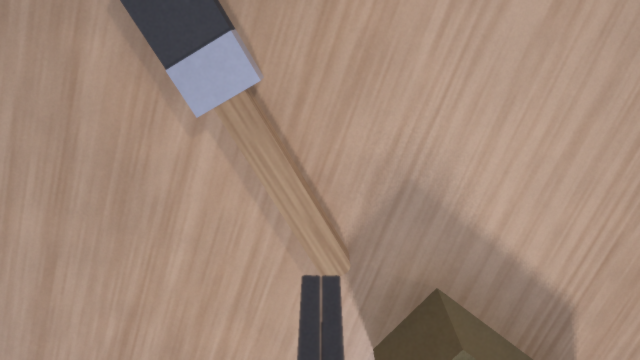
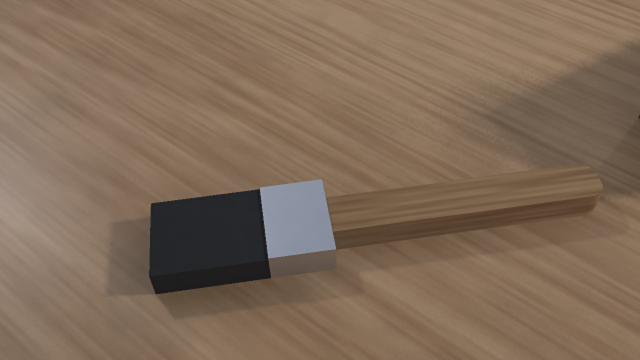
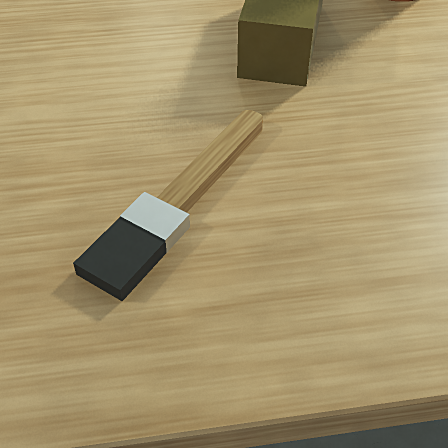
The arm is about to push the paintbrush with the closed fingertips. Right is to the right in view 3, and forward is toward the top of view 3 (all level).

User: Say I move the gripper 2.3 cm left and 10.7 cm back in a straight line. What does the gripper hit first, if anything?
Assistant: Nothing
